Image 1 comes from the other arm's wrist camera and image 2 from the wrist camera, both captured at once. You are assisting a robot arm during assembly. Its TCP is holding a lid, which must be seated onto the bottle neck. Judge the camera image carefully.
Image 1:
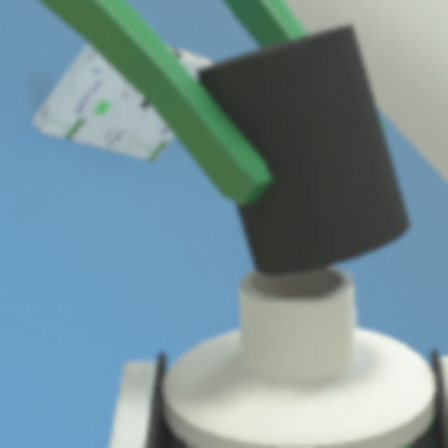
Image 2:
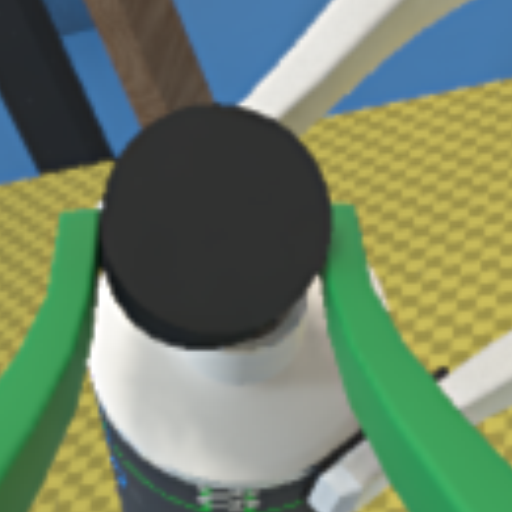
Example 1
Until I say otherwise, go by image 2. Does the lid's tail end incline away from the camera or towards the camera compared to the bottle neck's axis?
towards

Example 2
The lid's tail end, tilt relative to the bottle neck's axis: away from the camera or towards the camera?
towards

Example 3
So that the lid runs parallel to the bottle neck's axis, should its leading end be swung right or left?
right

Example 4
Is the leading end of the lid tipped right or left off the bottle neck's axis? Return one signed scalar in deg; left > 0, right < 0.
+4.0

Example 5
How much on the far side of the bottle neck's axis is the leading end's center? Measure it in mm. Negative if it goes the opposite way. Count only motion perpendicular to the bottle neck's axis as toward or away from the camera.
+2.6

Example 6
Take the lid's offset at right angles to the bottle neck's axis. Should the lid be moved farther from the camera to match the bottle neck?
No

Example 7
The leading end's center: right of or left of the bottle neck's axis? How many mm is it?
4.2 mm left

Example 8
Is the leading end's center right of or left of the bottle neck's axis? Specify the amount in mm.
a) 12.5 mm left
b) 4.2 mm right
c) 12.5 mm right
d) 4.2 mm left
d
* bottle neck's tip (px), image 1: (296, 280)
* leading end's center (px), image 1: (332, 247)
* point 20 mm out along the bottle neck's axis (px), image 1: (293, 128)
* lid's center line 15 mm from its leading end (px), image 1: (299, 135)
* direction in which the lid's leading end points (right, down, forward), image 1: [0.28, 0.96, 0.07]
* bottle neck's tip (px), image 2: (239, 289)
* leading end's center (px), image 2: (200, 252)
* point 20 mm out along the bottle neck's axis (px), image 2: (241, 210)
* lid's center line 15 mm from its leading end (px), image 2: (208, 234)
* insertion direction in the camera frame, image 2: [0.02, 0.43, 0.90]
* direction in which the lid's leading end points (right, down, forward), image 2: [-0.05, 0.15, 0.99]
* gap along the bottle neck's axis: 3.9 mm
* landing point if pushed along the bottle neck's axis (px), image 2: (200, 267)
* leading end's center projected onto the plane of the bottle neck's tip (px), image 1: (333, 276)
